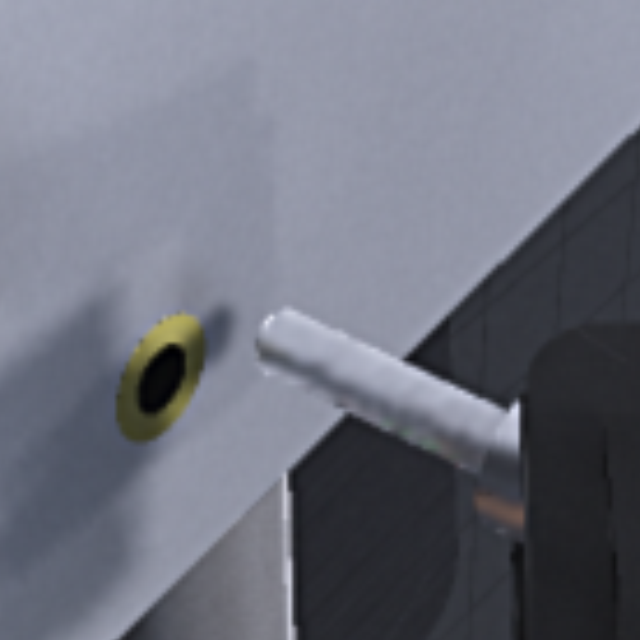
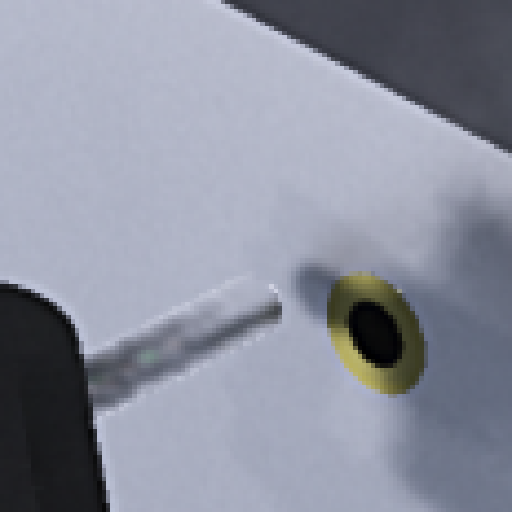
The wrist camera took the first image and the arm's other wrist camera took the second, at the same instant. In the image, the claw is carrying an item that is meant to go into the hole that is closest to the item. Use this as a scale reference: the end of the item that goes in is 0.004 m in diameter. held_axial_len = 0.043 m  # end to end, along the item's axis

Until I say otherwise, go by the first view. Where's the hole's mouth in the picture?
(161, 378)
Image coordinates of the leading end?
(269, 336)
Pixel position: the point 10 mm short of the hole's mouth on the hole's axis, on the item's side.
(296, 445)
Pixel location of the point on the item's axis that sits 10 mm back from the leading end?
(405, 401)
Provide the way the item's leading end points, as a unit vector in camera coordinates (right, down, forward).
[-0.81, -0.42, 0.41]
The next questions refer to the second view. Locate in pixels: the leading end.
(265, 299)
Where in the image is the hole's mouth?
(375, 334)
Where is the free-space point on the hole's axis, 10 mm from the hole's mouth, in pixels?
(257, 395)
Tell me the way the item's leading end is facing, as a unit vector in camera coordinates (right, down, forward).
[0.81, -0.41, 0.42]
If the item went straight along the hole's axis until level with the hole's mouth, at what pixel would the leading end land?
(298, 283)
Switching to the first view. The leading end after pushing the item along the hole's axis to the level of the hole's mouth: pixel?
(231, 318)
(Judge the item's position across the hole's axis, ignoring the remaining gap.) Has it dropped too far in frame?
No
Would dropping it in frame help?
Yes
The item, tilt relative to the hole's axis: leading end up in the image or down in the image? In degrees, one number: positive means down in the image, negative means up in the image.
0
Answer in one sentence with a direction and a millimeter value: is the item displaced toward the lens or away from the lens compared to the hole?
It is displaced 4.3 mm away from the lens.
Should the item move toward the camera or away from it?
toward
